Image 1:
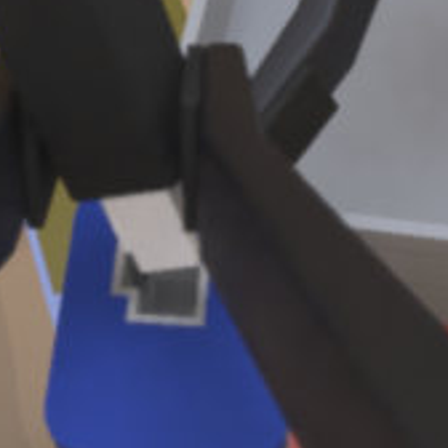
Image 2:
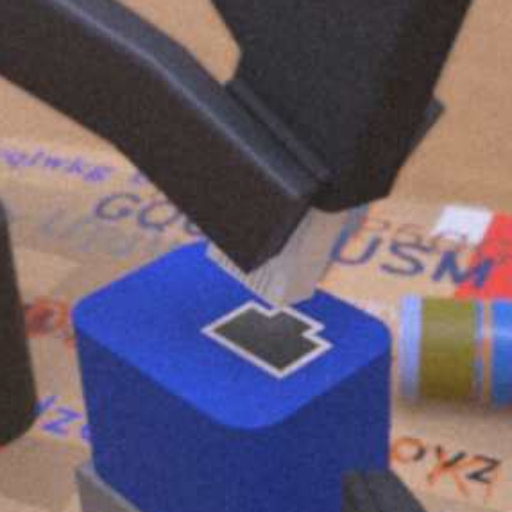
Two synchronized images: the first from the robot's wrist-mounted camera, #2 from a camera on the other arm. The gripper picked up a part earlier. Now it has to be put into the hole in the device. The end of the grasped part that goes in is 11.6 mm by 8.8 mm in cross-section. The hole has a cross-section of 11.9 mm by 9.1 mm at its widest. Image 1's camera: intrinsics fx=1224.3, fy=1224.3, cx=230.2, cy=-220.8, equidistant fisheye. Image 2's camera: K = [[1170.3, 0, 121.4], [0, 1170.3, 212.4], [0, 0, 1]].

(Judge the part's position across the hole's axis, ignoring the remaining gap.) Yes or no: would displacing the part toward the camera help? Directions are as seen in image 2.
No
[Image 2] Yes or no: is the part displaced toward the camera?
Yes
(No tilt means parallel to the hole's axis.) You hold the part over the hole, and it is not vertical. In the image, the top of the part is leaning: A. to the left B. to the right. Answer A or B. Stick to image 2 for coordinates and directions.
B
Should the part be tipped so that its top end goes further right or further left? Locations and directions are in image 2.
left
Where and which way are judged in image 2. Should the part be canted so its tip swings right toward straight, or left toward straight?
Right
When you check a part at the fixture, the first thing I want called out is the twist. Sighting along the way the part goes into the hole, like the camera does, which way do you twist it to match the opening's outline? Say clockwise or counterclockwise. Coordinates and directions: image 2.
clockwise
